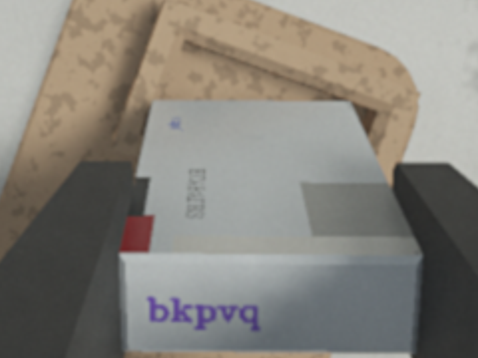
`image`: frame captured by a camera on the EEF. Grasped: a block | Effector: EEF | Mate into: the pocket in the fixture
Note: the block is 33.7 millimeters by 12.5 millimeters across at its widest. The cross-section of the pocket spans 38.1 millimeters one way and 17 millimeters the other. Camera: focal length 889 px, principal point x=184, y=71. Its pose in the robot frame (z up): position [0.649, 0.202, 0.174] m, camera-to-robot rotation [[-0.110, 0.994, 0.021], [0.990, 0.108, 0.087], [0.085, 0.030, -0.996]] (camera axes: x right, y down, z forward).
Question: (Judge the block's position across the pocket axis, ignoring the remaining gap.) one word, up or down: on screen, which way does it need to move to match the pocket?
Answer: up
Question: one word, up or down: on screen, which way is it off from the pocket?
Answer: down
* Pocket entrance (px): x=268, y=120
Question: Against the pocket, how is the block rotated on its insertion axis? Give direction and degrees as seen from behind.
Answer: Anticlockwise 21°
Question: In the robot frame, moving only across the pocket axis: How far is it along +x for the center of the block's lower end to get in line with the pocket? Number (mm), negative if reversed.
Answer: -2.3
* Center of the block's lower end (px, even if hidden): x=250, y=133
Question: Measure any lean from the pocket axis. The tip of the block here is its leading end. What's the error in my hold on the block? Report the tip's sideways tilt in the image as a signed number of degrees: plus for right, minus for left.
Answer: 7°
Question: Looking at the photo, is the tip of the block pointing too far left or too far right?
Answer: It's pointing too far right.
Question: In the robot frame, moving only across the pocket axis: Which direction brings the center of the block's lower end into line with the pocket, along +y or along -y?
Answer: +y
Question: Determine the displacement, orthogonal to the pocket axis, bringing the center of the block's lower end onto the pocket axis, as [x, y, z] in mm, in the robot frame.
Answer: [-2.3, 3.8, 0.0]
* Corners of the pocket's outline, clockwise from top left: x=185, y=39, x=381, y=111, x=349, y=199, x=153, y=129
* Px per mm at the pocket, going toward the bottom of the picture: 5.5
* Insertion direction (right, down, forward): [-0.08, -0.03, 1.00]
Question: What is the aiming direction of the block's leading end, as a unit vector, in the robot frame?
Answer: [-0.26, 0.09, -0.96]
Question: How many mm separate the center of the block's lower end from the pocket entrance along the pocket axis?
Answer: Unclear from nearly end-on: roughly 0 to 12 mm. A side view would settle it.
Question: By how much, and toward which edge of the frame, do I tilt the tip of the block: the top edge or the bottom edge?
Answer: 14° toward the bottom edge
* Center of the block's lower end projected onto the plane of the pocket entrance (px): x=246, y=131
